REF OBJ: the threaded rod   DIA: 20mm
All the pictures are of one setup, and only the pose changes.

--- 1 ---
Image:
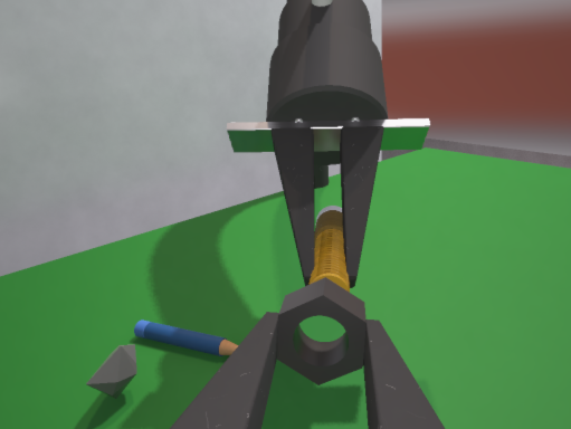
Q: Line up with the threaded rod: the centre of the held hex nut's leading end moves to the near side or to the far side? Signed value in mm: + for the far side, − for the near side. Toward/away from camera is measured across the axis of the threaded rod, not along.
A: 2
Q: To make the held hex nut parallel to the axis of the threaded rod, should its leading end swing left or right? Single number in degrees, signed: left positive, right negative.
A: 1
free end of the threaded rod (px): (328, 293)
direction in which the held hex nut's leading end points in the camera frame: [0.11, -0.22, 0.97]
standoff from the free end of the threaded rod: 26 mm

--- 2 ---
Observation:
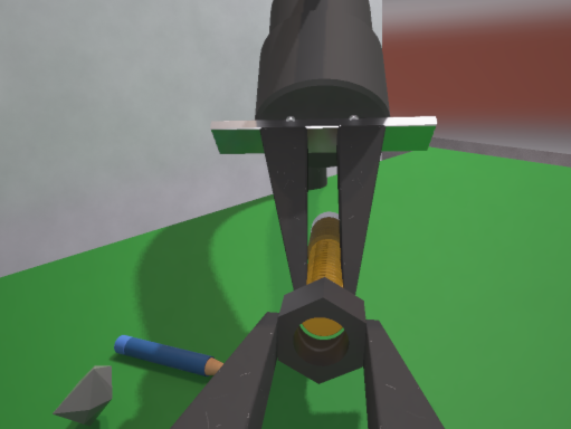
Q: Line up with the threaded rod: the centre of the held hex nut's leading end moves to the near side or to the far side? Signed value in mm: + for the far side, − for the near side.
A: 0
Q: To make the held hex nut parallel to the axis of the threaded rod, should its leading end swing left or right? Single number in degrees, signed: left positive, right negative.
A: 0
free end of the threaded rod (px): (322, 316)
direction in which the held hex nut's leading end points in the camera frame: [0.09, -0.28, 0.96]
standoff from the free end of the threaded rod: 1 mm

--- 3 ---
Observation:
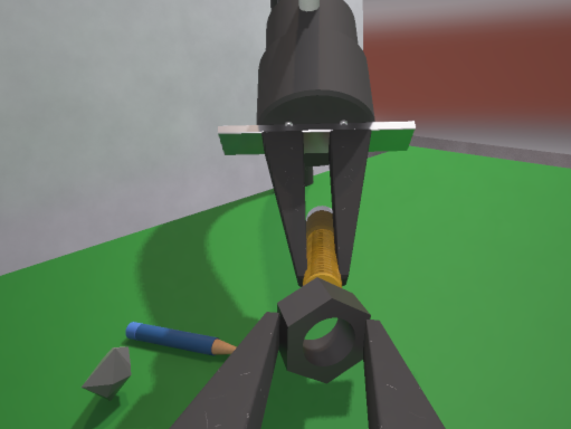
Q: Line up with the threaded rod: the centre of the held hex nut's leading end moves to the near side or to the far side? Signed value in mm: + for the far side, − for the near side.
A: 6
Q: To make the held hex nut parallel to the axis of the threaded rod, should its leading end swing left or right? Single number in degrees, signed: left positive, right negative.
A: -19
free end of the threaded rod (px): (322, 291)
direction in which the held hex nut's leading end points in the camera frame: [-0.28, -0.30, 0.91]
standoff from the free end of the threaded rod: 33 mm
